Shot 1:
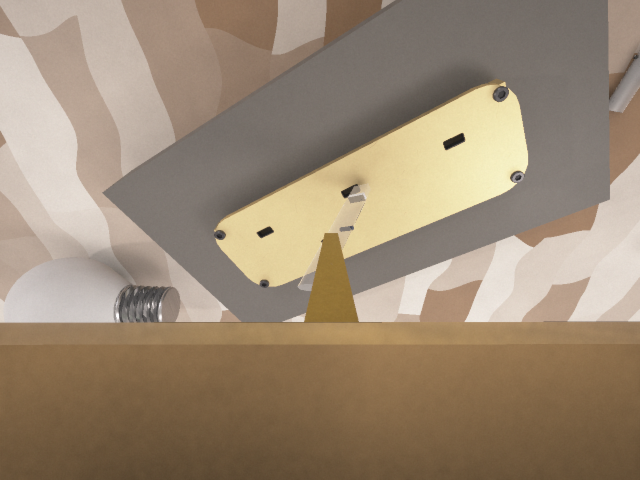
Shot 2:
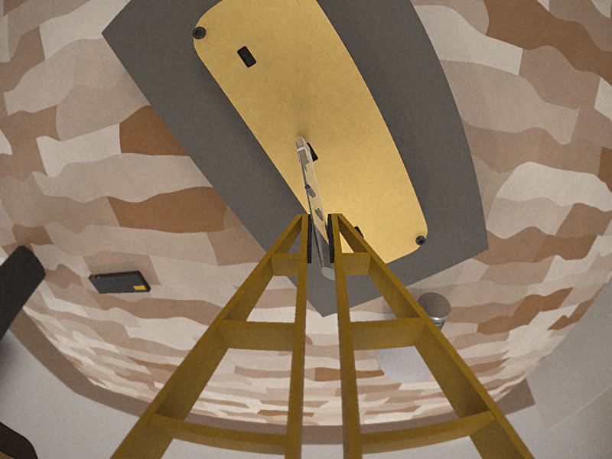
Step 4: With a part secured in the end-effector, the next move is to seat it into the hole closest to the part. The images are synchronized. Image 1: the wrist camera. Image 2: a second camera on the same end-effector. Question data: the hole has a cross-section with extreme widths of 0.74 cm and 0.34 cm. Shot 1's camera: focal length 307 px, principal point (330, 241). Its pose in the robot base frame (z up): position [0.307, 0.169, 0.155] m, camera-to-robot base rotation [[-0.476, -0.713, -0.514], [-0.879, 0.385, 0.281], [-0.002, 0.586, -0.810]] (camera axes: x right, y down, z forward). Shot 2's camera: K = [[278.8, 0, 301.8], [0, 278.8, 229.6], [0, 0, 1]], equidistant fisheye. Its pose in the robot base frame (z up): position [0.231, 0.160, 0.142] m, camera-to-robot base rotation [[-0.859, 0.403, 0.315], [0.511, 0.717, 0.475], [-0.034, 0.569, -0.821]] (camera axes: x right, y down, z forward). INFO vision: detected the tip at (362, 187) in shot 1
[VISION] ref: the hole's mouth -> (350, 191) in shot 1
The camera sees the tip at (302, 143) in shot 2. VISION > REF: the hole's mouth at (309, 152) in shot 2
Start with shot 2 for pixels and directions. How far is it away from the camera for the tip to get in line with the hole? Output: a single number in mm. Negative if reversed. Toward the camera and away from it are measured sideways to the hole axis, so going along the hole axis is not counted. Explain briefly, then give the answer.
Shot 2: tip at (302, 143), hole at (309, 152)
Shot 1: tip at (362, 187), hole at (350, 191)
Let g be the gap along the axis, d the offset away from shot 2's camera, and s the offset to the right in shot 2
s ≈ -3.0 mm
In shot 2 it looks -3.7 mm out along the axis: 0.32 g + 0.95 d + 0.04 s = -3.7
In shot 1 it looks -0.9 mm out along the axis: 0.45 g - 0.22 d + 0.87 s = -0.9
Solving: g = 1.7 mm, d = -4.3 mm
Final answer: 4.3
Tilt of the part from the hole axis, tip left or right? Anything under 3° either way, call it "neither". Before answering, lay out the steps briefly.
Tip at (302, 143)
50 mm back along its center line: (327, 258)
If it were straight, that would be at (294, 209)
The difference has a component of 38.6 px right
At about 4.11 px/mm, that's 38.6 / 4.11 = 9.4 mm
Its tail end leans asin(9.4 / 50) = 11° that way, so its tip points left
Final answer: Left
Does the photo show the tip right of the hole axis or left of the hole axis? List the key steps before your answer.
Tip at (302, 143), hole at (309, 152)
Gap along the axis ≈ 1.8 mm
Pushed straight in, it lands at (302, 141)
Its miss has a component of 7.8 px left
Scale that way ≈ 2.57 px/mm
Offset = 7.8 / 2.57 = 3.0 mm
Final answer: Left
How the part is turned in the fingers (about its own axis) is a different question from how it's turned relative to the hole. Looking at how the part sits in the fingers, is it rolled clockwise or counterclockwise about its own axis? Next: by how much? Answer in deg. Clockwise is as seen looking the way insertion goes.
Counterclockwise, 23°
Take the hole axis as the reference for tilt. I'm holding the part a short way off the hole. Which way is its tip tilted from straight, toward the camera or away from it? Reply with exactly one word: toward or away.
toward
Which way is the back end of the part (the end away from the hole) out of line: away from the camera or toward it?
Away from the camera
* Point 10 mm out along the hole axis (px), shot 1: (352, 202)
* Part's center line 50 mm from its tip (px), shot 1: (316, 276)
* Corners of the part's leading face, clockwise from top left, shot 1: (353, 186), (368, 183), (371, 189), (356, 192)
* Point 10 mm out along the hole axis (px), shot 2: (308, 161)
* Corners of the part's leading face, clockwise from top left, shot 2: (294, 138), (301, 135), (309, 147), (302, 150)
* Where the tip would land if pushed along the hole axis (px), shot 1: (362, 185)
